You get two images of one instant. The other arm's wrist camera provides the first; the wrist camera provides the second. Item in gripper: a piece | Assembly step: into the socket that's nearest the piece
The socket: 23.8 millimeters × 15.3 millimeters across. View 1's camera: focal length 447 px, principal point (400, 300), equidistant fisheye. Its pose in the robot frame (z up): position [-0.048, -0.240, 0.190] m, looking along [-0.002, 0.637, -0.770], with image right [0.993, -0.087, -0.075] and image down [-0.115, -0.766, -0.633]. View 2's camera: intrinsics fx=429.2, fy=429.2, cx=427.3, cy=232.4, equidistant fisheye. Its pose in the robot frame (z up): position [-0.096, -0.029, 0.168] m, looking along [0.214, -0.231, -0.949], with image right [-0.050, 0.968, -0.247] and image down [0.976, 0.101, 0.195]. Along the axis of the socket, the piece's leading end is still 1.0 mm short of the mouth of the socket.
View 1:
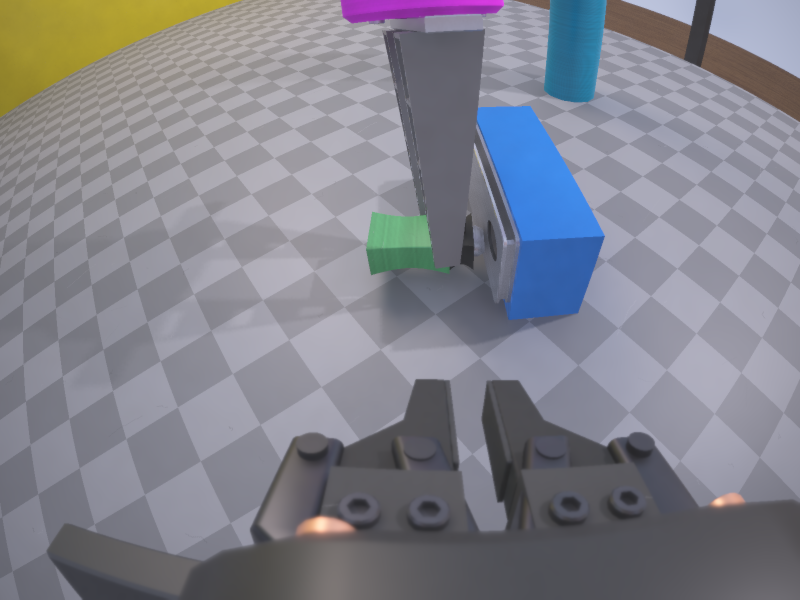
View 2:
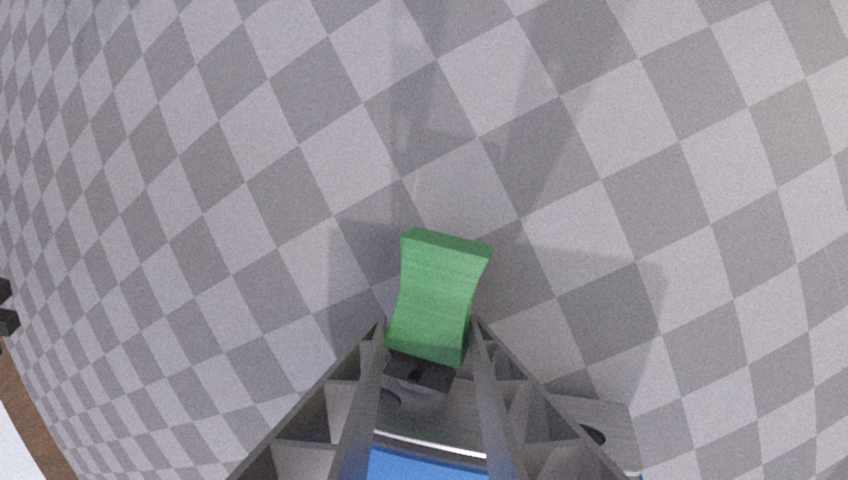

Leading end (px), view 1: (483, 240)
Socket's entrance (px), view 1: (492, 240)
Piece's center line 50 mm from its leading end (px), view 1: (392, 242)
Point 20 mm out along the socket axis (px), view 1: (452, 243)
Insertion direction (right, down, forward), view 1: [1.00, -0.08, -0.03]
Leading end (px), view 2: (417, 384)
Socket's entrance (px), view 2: (370, 396)
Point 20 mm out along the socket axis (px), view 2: (372, 352)
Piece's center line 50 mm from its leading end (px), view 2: (442, 271)
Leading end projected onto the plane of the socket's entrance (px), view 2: (416, 386)
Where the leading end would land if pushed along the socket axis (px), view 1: (485, 240)
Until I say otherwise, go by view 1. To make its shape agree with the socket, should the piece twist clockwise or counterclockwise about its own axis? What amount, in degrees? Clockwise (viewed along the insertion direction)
Clockwise, 0.4°
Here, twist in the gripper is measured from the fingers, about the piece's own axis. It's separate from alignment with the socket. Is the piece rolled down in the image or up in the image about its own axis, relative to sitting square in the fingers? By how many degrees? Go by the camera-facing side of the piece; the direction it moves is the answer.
Down, 14.1°
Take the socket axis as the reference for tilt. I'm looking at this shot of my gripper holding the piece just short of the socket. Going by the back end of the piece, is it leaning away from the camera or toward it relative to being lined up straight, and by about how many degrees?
Away from the camera, 4.9°
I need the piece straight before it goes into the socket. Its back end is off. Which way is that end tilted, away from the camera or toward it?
Away from the camera.
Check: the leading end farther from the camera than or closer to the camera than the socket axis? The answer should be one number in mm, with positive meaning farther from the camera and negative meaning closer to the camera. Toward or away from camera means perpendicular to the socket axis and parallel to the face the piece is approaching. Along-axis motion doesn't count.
20
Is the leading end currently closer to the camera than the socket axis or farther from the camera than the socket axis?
Farther
